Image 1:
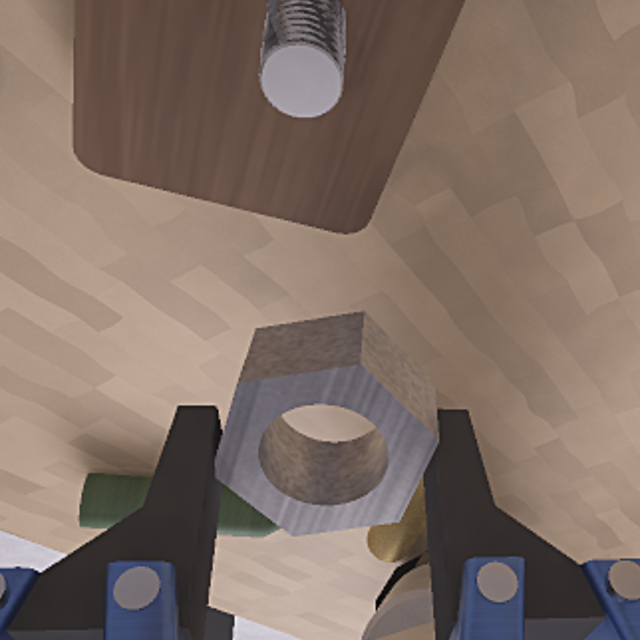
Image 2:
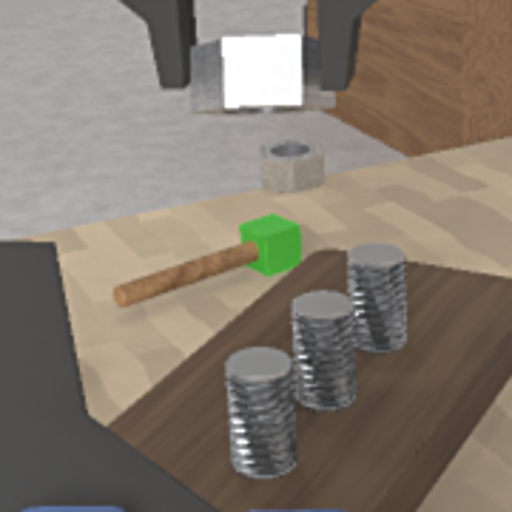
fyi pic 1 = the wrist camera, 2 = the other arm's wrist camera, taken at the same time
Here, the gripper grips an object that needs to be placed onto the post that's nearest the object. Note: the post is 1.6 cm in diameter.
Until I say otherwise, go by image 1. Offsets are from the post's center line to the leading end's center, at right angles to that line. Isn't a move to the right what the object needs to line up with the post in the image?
No
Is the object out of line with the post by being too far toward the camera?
No
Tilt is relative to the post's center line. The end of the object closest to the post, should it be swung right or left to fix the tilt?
It should be swung left.
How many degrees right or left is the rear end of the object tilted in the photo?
5° left.
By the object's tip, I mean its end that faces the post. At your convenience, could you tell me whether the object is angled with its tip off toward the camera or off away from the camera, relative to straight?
Away
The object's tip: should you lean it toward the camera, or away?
toward
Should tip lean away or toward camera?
toward
